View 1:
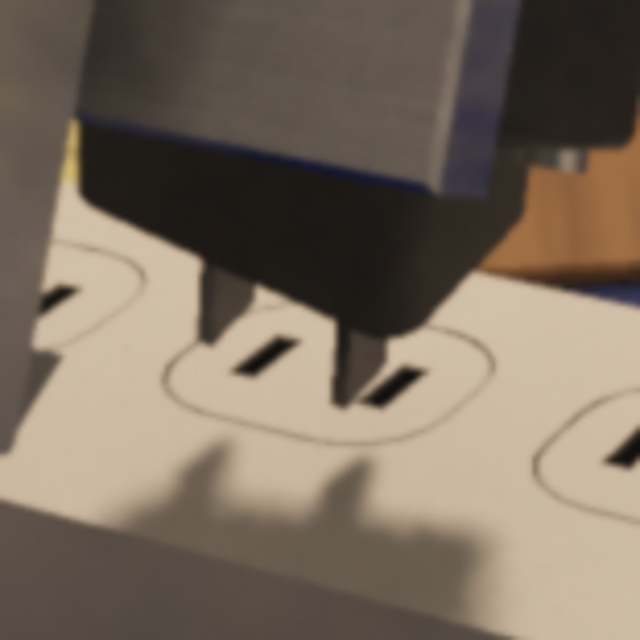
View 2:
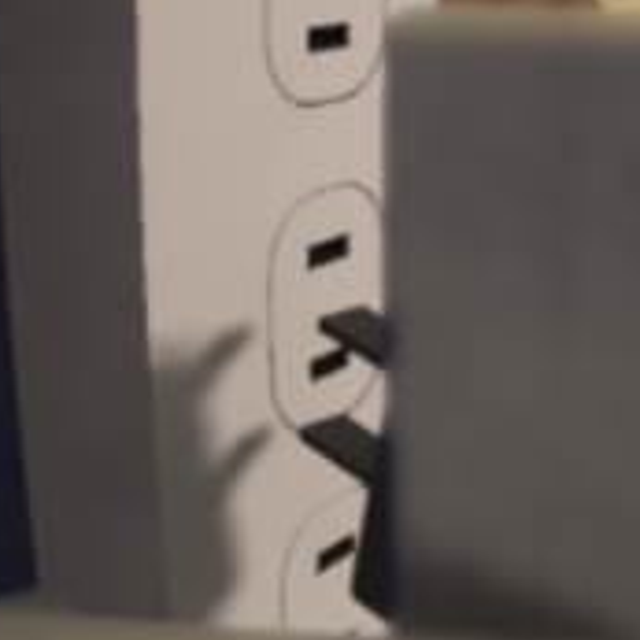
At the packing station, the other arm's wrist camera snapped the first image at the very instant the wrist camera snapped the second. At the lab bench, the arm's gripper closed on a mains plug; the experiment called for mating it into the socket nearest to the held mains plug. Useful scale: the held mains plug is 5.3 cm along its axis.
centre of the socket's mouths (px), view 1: (328, 371)
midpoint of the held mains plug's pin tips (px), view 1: (291, 356)
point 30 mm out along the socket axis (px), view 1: (306, 42)
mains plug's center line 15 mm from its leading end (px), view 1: (300, 216)
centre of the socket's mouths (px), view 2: (329, 308)
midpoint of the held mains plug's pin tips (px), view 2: (327, 370)
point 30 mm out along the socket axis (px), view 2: (573, 353)
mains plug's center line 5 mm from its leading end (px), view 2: (360, 392)
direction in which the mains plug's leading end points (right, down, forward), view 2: [-0.78, -0.47, 0.41]
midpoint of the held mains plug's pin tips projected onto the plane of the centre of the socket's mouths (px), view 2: (275, 359)
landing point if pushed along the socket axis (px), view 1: (296, 431)
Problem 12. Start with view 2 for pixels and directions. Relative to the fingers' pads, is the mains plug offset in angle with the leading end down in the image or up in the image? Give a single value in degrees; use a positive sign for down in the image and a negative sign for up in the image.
-14
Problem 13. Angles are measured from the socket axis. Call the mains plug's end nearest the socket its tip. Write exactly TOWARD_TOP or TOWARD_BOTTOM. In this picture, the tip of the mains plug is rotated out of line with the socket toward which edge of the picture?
TOWARD_TOP
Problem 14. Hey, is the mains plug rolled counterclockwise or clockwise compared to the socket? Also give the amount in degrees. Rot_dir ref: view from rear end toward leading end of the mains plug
counterclockwise, 1°
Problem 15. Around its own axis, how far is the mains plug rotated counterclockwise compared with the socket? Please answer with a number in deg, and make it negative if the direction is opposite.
1
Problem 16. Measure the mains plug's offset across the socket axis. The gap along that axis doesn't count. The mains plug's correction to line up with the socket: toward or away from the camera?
Away
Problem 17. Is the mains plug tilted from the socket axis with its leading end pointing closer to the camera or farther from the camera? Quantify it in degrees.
farther, 4°
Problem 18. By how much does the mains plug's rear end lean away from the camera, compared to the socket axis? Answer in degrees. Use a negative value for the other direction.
-4
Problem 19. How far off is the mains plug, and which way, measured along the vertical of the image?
6.5 mm toward the bottom
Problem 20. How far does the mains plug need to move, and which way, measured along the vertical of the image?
6.5 mm toward the top
